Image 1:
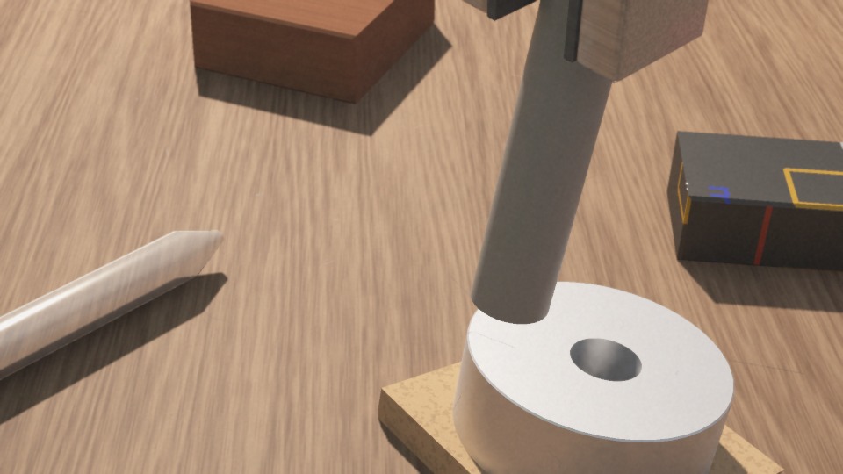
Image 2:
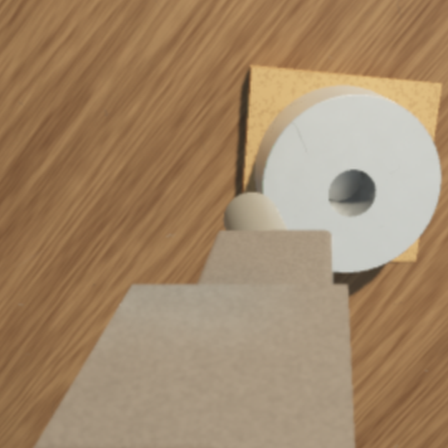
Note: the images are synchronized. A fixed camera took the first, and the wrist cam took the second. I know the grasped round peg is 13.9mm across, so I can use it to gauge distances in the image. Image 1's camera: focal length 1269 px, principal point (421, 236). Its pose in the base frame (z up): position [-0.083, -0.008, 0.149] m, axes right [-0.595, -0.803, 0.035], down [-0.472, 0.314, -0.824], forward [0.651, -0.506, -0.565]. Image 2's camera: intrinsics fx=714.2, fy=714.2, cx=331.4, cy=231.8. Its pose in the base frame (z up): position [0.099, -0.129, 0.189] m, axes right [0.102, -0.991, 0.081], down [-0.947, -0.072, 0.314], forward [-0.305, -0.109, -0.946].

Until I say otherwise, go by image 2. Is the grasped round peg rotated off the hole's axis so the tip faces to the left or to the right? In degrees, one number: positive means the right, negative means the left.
-1
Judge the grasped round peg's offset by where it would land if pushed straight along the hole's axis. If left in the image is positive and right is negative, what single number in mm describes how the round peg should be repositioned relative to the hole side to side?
-32.0 mm
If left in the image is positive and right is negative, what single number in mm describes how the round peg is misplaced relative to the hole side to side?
+32.0 mm
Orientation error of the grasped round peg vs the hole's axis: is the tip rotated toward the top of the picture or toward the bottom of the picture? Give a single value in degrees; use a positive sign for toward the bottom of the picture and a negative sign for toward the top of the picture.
-2
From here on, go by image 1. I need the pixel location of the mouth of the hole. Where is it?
(605, 359)
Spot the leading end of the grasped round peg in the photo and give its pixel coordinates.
(509, 301)
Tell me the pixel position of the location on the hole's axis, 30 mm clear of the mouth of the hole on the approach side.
(640, 228)
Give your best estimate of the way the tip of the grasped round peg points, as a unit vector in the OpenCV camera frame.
[-0.18, 0.85, 0.50]
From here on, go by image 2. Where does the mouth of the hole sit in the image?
(352, 193)
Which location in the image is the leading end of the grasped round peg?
(251, 218)
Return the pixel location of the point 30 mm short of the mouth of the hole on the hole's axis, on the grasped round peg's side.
(380, 225)
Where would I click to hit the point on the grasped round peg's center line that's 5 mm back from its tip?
(253, 225)
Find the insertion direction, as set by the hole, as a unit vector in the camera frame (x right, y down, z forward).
[-0.21, -0.32, 0.92]
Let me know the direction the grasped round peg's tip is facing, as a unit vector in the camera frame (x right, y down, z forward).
[-0.23, -0.35, 0.91]
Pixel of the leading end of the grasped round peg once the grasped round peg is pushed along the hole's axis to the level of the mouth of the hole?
(242, 193)
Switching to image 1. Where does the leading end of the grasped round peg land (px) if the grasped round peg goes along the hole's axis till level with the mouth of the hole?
(487, 408)
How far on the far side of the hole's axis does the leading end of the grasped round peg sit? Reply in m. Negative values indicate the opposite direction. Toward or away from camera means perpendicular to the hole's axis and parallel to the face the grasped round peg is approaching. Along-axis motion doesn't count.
-0.0254
